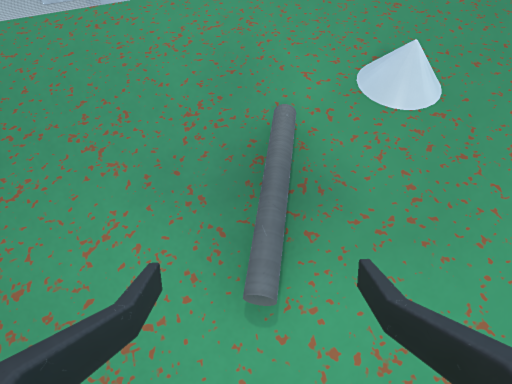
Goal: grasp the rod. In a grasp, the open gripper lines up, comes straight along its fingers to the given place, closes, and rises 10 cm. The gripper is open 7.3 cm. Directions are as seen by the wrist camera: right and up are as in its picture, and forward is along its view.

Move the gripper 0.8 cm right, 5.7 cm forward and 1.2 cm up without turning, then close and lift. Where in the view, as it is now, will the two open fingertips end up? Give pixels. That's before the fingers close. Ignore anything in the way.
(206, 227) and (337, 224)

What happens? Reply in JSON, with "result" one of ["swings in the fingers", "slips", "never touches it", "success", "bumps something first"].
{"result": "success"}

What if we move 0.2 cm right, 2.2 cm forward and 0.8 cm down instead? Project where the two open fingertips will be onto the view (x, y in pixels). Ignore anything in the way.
(181, 281) and (345, 278)

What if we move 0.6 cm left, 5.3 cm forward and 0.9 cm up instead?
(180, 232) and (313, 230)

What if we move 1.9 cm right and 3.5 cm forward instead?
(222, 257) and (373, 254)
